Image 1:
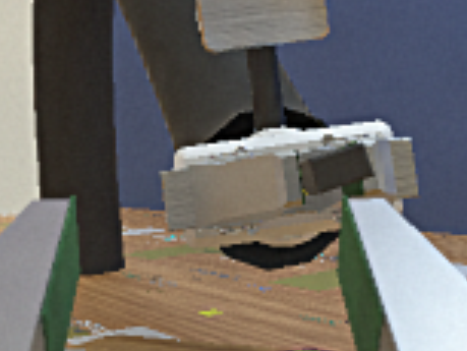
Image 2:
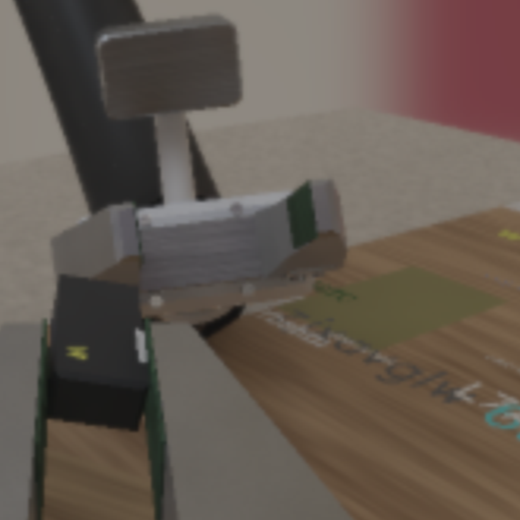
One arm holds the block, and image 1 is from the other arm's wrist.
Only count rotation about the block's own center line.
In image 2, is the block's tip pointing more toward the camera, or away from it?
away
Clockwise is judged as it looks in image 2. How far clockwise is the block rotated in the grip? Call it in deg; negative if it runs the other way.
10
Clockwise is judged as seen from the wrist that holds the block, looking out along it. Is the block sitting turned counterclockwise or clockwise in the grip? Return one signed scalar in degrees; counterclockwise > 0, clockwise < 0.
-10
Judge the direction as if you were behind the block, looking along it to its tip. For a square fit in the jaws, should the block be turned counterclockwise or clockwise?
counterclockwise
